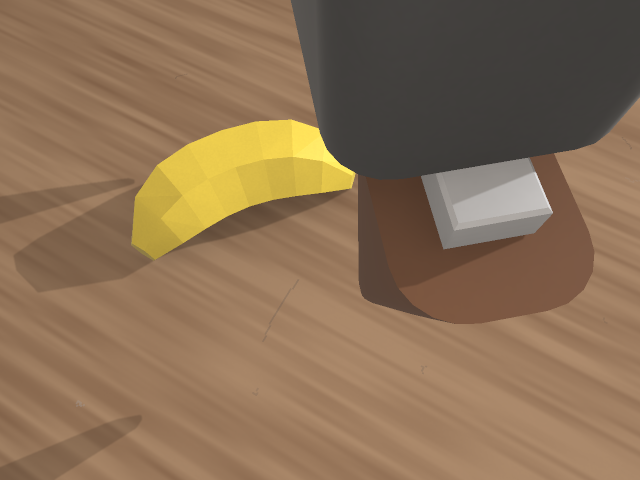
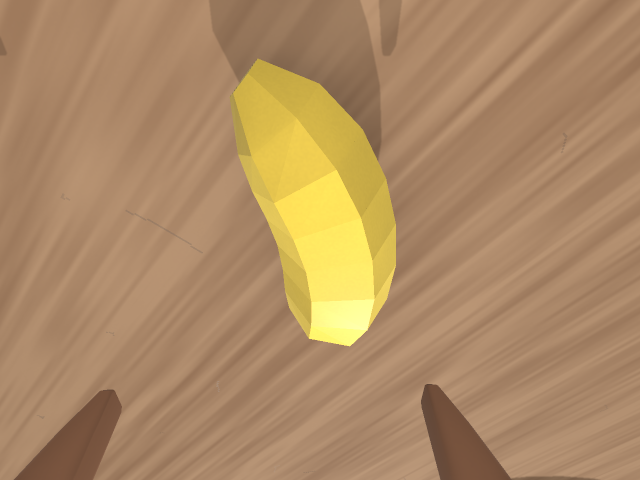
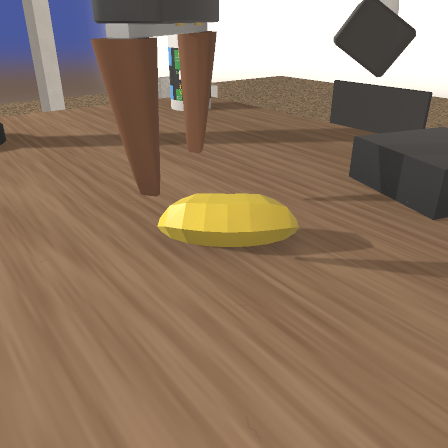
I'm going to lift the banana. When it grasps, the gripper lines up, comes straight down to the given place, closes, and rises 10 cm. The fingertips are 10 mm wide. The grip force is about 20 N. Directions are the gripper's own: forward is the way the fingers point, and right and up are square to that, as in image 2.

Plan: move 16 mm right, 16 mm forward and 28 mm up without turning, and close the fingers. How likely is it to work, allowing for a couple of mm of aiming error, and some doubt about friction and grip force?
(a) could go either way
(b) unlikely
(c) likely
a
